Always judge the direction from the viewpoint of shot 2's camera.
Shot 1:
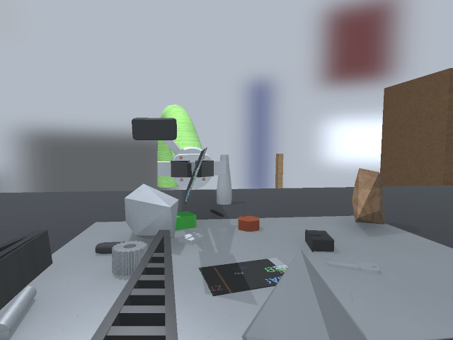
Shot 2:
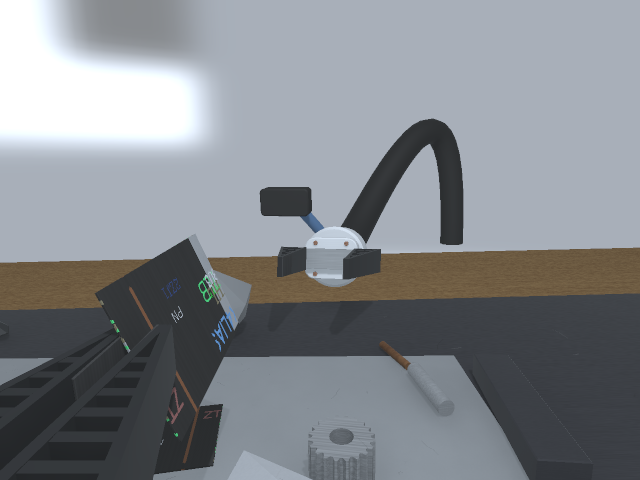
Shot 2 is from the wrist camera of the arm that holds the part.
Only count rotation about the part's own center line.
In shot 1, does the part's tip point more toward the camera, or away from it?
Toward

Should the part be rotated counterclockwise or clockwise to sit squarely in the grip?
Clockwise

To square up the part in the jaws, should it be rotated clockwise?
Yes
